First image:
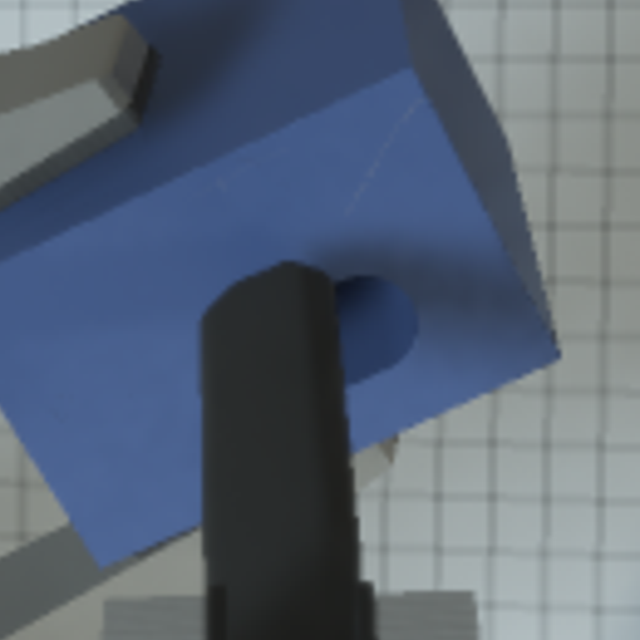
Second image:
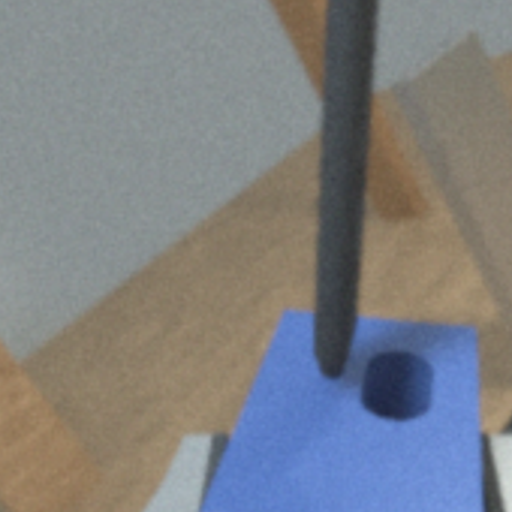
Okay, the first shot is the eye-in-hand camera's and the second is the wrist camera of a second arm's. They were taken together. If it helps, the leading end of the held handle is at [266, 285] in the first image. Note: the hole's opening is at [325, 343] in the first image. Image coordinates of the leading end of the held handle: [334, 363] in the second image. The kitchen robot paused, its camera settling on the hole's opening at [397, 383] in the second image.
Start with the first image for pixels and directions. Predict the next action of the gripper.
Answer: Move the held handle 4.3 mm right and 6.8 mm farther from the camera. Then guide it straight in.
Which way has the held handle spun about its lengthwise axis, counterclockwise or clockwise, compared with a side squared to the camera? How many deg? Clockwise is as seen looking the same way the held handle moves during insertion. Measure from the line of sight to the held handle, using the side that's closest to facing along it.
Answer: Counterclockwise, 23 degrees
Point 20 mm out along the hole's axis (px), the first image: [337, 465]
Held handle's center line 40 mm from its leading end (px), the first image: [281, 565]
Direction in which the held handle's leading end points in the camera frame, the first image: [-0.05, -0.53, 0.85]
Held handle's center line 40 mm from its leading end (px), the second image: [351, 35]
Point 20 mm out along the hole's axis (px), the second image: [407, 238]
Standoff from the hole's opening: 2.9 mm
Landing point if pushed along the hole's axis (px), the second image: [333, 383]
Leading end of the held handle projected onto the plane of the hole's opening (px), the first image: [265, 269]
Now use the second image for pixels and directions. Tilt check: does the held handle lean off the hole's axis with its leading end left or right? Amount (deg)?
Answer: Left, 1 degree
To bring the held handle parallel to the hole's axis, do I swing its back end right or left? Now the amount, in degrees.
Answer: Left, 1 degree
